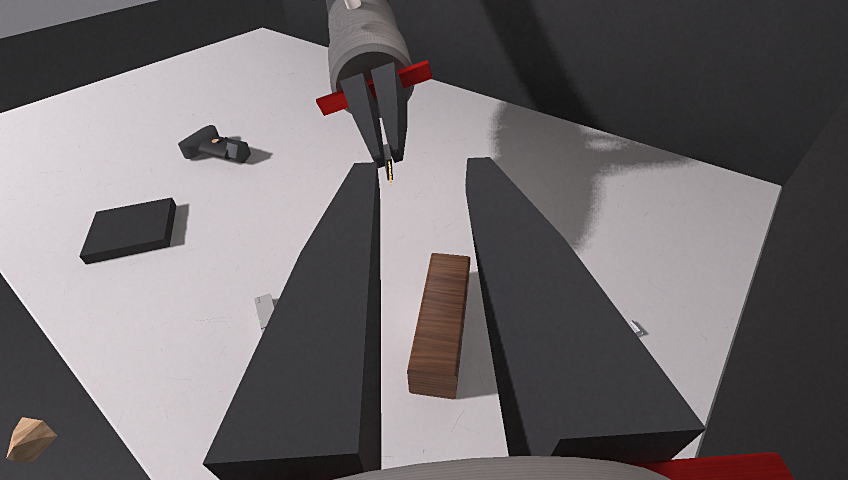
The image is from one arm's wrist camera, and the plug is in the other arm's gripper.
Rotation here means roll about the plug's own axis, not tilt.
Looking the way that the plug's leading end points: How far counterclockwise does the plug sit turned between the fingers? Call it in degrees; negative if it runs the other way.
15
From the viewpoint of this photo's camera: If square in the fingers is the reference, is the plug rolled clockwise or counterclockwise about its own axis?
clockwise
